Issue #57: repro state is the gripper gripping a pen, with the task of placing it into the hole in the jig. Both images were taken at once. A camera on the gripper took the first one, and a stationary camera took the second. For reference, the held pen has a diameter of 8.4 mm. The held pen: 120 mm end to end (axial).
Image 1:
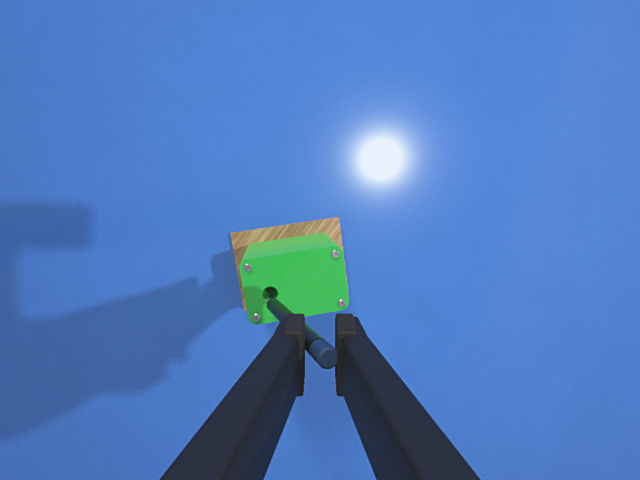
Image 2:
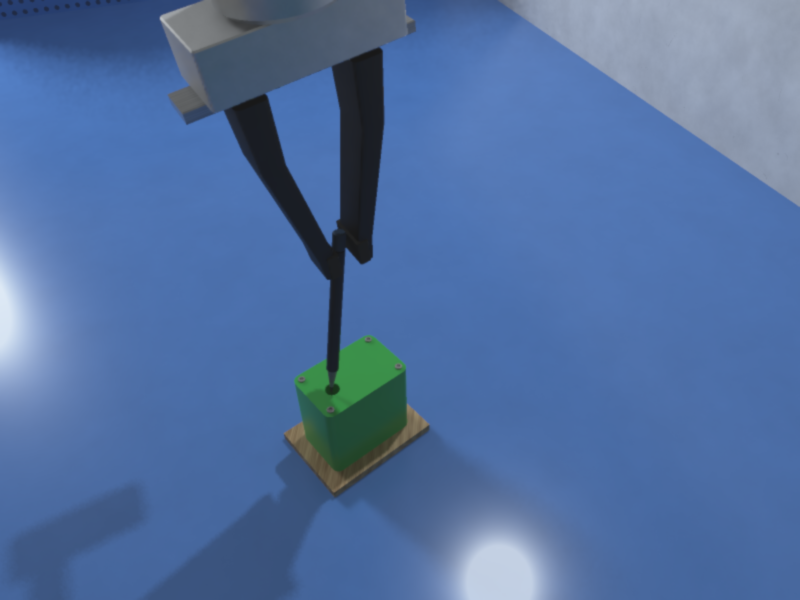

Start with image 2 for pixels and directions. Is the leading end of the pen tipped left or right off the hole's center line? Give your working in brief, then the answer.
Leading end at (331, 391)
50 mm back along its center line: (334, 330)
If it were straight, that would be at (323, 341)
The difference has a component of 12.1 px right
At about 1.58 px/mm, that's 12.1 / 1.58 = 7.7 mm
Its rear end leans asin(7.7 / 50) = 9° that way, so its leading end points left
Answer: Left
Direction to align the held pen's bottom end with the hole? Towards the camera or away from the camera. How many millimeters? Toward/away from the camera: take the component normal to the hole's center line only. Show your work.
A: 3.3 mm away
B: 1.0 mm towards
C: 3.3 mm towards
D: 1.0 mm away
Image 2: leading end at (331, 391), hole at (332, 389)
Image 1: leading end at (267, 298), hole at (270, 294)
Let g be the gap along the axis, d the offset away from image 2's camera, and s the offset to the right in image 2
s ≈ -1.0 mm
In image 2 it looks -1.8 mm out along the axis: 0.64 g + 0.77 d = -1.8
In image 1 it looks 3.1 mm out along the axis: 0.29 g - 0.91 d + 0.3 s = 3.1
Solving: g = 1.2 mm, d = -3.3 mm
Answer: A
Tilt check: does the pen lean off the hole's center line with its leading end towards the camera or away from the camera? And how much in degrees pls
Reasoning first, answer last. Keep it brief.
If it were straight, the pen would be seen about 40° from end-on
It's seen about 51° from end-on
Its rear end leans 51 - 40 = 11° away from the camera, so its leading end points towards the camera
Answer: 11° towards
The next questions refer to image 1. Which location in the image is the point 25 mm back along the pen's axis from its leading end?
(274, 306)
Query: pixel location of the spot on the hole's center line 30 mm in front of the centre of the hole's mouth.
(269, 309)
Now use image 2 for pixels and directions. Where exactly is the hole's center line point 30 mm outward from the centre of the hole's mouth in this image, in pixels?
(328, 359)
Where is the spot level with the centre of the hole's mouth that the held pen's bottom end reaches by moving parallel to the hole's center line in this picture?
(331, 393)
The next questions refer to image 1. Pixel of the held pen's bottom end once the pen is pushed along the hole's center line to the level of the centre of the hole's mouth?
(267, 298)
